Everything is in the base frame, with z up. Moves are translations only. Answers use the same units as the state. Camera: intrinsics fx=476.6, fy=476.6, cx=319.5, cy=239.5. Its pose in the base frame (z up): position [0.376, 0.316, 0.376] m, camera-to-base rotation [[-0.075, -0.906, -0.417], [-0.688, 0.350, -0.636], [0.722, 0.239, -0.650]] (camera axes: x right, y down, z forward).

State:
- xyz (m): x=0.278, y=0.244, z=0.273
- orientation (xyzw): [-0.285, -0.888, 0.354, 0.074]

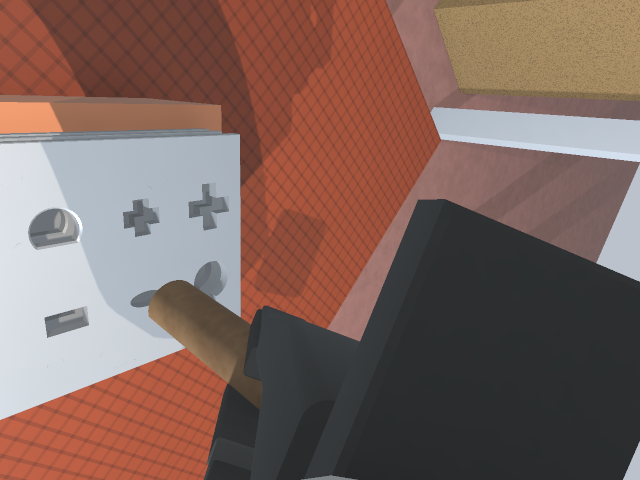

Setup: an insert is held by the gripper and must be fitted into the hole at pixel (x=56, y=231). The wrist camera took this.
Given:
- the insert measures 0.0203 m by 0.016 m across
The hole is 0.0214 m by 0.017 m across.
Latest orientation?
[-0.285, -0.888, 0.354, 0.074]
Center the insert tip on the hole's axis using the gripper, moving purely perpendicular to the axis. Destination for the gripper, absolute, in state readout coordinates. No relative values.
x=0.293, y=0.255, z=0.273
